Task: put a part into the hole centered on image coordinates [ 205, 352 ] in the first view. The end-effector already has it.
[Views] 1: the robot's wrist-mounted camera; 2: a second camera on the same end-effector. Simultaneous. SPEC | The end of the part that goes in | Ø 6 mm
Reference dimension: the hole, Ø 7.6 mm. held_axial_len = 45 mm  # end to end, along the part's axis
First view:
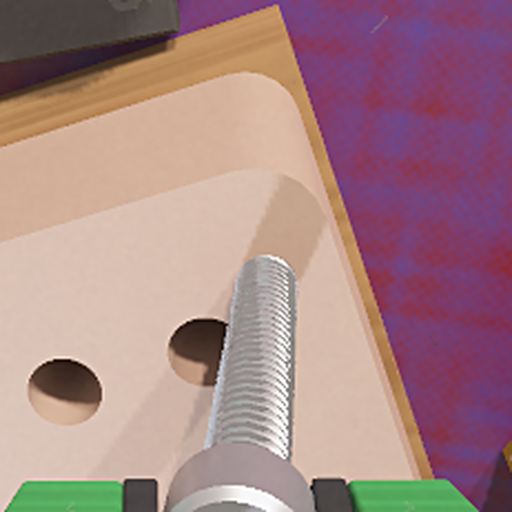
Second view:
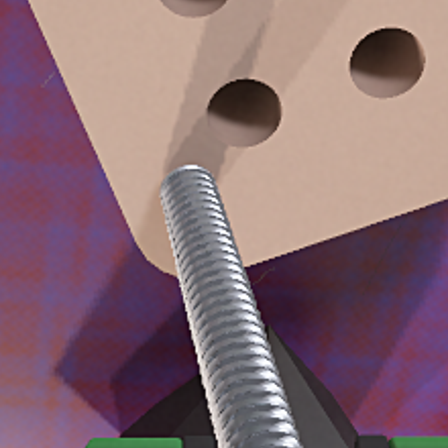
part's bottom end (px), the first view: (267, 283)
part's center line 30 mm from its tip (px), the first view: (249, 439)
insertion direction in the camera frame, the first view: [0.07, -0.26, 0.96]
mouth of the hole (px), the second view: (244, 113)
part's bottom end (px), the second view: (187, 187)
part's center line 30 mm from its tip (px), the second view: (249, 408)
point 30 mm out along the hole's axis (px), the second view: (292, 290)
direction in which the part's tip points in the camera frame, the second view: [-0.15, -0.45, 0.88]
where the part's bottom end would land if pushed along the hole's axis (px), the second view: (187, 185)
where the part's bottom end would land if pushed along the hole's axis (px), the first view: (266, 280)
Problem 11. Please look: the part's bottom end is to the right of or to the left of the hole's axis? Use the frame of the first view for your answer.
right
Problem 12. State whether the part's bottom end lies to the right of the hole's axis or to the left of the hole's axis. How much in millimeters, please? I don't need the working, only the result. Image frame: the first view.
right, 6.2 mm
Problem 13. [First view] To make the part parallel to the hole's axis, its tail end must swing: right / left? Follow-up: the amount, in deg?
right, 5°
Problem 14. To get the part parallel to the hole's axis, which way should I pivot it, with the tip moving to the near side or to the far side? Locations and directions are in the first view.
near side
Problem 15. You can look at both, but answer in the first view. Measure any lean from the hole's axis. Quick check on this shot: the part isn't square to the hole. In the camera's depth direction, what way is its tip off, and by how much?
Away from the camera, 5°
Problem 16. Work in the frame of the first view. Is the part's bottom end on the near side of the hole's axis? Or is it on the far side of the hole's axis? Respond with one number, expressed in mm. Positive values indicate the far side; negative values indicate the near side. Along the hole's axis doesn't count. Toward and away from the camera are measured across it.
-7.5
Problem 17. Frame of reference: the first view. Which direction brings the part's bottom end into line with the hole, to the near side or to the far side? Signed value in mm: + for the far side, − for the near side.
7.5
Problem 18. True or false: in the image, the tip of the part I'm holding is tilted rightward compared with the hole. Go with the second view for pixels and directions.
False
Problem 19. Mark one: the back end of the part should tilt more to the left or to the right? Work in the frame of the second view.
left
